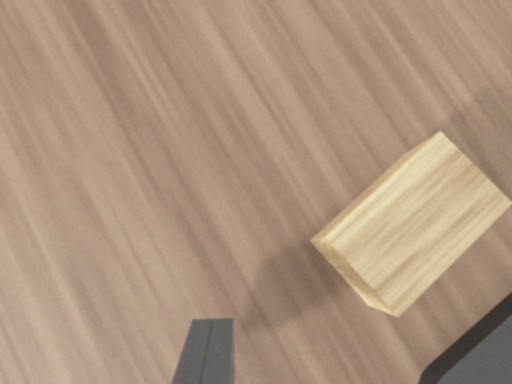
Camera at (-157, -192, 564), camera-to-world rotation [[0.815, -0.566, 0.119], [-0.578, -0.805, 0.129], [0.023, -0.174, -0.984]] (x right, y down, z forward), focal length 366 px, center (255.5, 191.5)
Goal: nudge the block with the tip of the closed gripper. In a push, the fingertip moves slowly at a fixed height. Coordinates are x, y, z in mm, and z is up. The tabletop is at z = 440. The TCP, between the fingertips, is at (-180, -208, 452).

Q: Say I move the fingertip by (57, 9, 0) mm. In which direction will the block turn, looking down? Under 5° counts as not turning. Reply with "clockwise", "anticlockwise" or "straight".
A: clockwise

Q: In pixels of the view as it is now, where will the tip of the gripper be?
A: (348, 206)
